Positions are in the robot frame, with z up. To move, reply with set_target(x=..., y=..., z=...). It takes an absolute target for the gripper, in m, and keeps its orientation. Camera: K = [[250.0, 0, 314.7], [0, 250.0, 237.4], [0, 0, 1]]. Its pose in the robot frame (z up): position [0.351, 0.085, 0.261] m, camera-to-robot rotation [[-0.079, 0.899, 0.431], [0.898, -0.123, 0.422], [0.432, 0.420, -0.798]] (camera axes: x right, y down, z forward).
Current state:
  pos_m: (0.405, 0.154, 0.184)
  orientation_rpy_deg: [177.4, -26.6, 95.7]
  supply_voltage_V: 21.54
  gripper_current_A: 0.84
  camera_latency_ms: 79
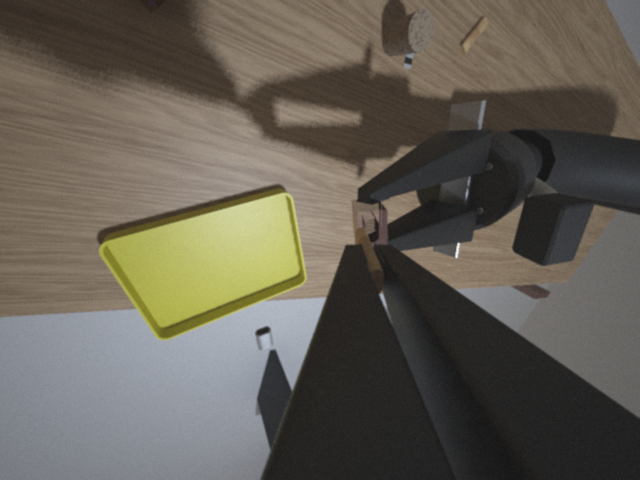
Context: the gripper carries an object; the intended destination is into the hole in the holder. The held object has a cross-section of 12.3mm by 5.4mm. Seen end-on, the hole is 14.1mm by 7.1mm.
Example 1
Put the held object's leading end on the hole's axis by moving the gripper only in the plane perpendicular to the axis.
set_target(x=0.402, y=0.160, z=0.187)
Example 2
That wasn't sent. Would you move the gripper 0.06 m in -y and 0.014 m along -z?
set_target(x=0.405, y=0.094, z=0.170)
